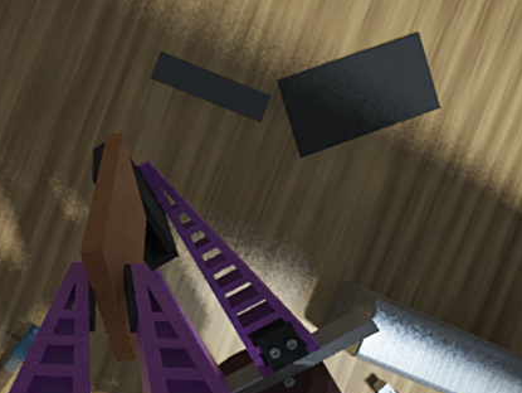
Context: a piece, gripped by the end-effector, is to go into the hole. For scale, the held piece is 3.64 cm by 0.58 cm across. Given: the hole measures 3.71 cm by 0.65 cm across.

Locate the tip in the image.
(127, 177)
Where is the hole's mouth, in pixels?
(136, 218)
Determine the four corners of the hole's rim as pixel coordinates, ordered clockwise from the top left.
(103, 182), (117, 174), (168, 253), (153, 261)
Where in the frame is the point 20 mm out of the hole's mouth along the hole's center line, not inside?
(139, 239)
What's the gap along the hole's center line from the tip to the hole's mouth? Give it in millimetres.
4.5 mm
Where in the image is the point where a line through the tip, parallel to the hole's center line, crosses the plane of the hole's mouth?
(126, 174)
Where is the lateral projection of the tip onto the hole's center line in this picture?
(136, 222)
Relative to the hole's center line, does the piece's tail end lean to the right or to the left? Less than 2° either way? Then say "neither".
left
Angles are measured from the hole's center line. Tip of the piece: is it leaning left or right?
Right.
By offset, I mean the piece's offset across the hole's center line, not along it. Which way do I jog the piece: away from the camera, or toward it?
away
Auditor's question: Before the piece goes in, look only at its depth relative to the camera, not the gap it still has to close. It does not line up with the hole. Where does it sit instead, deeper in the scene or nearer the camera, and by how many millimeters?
Nearer the camera, 17.8 mm
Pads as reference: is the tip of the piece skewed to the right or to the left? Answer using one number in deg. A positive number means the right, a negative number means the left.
+7.7
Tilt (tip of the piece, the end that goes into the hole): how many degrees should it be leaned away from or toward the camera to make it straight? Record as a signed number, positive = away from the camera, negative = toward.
11.3°
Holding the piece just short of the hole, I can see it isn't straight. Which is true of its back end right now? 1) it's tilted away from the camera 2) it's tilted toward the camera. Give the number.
1
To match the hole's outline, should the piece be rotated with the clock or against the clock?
against
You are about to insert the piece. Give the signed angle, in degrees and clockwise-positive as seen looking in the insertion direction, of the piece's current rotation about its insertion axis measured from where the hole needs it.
+17.7°
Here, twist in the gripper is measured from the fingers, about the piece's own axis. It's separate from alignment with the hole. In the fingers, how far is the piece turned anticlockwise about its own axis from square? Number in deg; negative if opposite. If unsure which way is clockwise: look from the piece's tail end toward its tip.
+17.4
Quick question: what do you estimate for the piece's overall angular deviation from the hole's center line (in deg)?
14.2
